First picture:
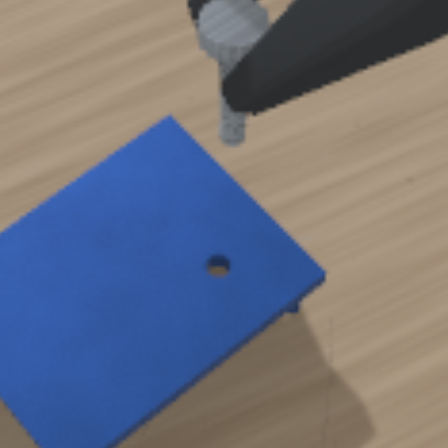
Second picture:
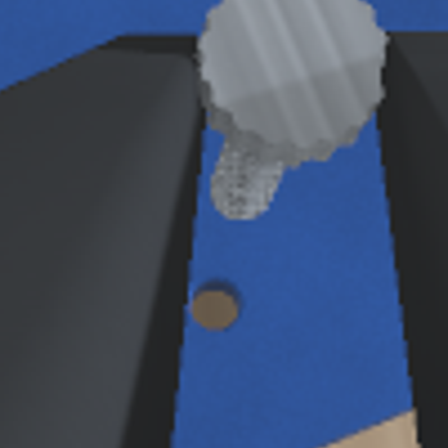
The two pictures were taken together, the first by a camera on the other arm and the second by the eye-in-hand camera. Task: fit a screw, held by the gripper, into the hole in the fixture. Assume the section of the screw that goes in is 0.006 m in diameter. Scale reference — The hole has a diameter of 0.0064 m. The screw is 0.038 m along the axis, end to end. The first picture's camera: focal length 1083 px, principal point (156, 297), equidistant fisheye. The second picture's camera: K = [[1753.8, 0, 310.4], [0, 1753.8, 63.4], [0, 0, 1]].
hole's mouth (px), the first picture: (218, 265)
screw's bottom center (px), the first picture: (232, 136)
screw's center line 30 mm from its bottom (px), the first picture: (233, 46)
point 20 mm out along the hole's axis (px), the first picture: (219, 229)
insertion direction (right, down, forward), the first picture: [0.03, 0.43, 0.90]
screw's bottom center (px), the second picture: (240, 191)
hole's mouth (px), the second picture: (214, 304)
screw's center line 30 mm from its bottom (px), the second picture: (281, 88)
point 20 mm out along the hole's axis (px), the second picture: (221, 267)
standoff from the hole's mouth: 60.7 mm
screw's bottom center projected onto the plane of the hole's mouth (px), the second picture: (215, 321)
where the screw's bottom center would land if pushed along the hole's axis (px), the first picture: (226, 263)
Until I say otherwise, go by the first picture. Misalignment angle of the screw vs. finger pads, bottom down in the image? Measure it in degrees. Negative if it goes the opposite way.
8
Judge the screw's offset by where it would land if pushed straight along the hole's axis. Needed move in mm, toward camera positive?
0.9 mm
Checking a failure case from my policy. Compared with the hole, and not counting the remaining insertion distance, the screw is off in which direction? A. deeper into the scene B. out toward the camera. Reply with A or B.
A
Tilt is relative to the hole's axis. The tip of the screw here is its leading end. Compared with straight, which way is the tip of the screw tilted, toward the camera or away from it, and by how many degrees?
Toward the camera, 3°
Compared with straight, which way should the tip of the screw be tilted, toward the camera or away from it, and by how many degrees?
Away from the camera, 3°
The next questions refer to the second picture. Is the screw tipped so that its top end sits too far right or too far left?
right
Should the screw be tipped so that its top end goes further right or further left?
left
